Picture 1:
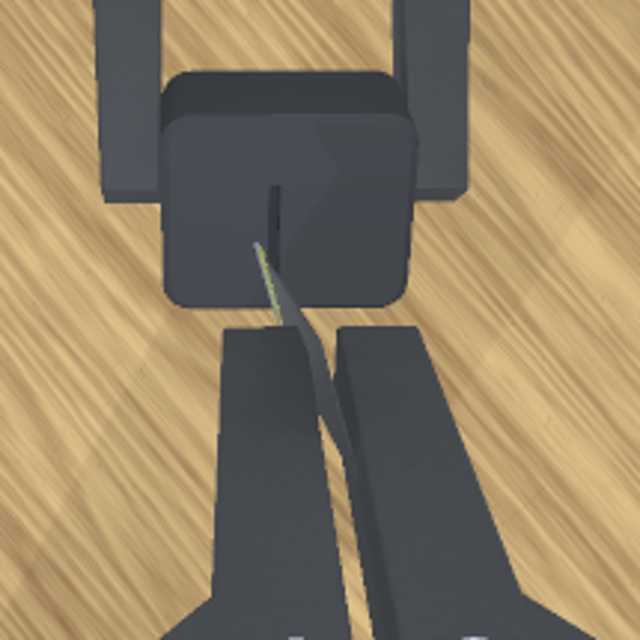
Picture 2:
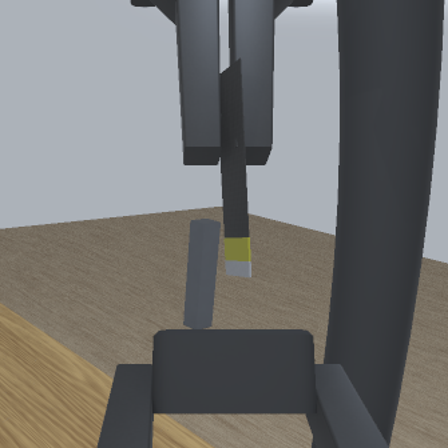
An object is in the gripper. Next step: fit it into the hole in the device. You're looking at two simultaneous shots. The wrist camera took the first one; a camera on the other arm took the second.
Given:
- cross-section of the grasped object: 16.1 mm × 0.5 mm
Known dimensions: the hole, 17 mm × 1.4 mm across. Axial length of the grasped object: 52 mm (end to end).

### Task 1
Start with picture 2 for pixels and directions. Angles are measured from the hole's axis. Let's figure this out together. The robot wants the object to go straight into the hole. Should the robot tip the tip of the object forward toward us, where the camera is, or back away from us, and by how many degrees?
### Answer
Forward toward us, 18 degrees.
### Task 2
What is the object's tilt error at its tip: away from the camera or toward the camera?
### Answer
The tip is off by 18° away from the camera.
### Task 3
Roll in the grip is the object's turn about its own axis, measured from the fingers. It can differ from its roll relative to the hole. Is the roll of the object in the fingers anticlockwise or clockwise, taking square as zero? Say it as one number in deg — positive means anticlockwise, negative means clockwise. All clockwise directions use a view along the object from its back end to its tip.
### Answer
16
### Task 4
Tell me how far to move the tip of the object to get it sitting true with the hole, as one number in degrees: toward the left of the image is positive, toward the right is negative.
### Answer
2°
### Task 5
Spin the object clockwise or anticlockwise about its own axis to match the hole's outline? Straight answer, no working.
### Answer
clockwise
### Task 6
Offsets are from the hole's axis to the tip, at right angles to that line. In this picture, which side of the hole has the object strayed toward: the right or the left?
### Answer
It has strayed toward the right.
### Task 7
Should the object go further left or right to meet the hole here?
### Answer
left
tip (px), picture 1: [271, 298]
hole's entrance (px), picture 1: [274, 239]
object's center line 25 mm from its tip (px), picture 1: [299, 345]
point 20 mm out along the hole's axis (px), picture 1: [283, 309]
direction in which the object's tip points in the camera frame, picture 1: [-0.07, -0.15, 0.99]
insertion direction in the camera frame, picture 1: [0.00, -0.44, 0.90]
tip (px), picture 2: [238, 276]
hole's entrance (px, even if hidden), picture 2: [234, 339]
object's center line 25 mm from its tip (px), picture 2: [233, 179]
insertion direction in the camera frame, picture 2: [0.00, 0.98, -0.18]
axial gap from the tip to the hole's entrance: 16.9 mm
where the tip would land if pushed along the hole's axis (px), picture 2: [239, 339]
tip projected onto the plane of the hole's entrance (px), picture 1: [265, 239]
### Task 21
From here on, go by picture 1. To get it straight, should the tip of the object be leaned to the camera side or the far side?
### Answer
Lean it 17° to the camera side.
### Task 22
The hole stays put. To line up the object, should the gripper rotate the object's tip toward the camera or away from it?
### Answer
Rotate the tip 17° toward the camera.
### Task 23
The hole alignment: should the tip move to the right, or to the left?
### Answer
right
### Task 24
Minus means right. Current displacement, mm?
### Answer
1.4 mm
